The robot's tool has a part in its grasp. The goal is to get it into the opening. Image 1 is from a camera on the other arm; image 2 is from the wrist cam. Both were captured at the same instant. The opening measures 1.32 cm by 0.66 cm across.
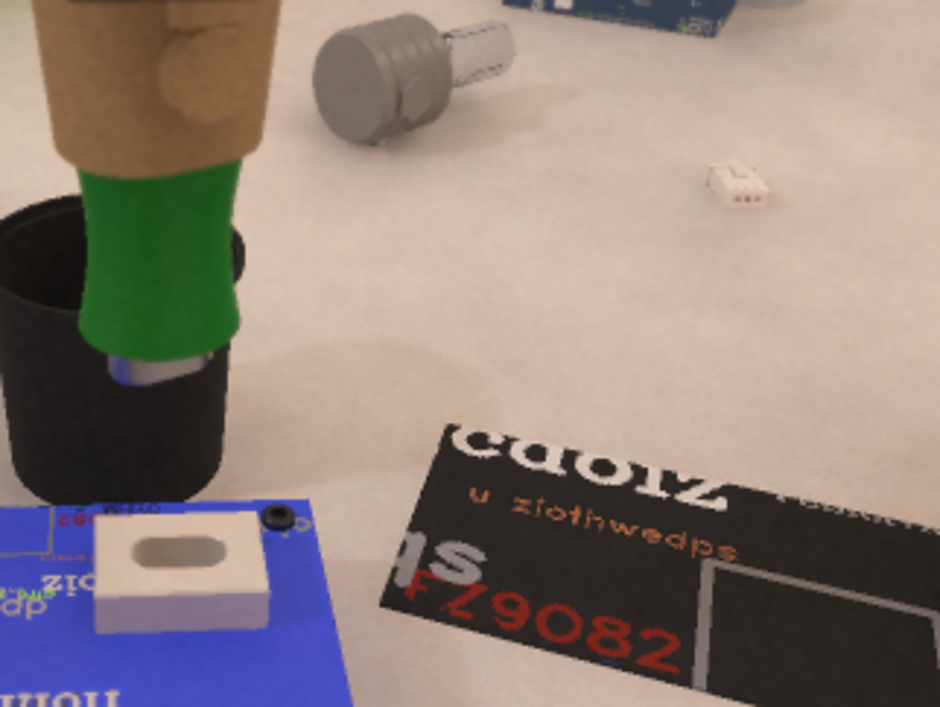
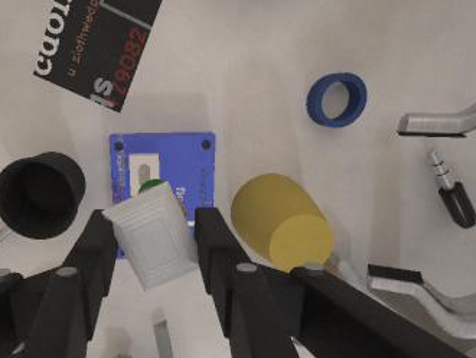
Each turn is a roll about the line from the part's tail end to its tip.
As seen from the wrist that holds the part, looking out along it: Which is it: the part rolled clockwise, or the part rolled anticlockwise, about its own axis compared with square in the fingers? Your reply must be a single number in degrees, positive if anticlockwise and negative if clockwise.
24.2
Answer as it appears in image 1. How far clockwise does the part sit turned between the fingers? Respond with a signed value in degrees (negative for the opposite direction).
-24.2
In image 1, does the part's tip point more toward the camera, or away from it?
away
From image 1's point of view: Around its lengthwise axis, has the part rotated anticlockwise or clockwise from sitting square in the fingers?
anticlockwise
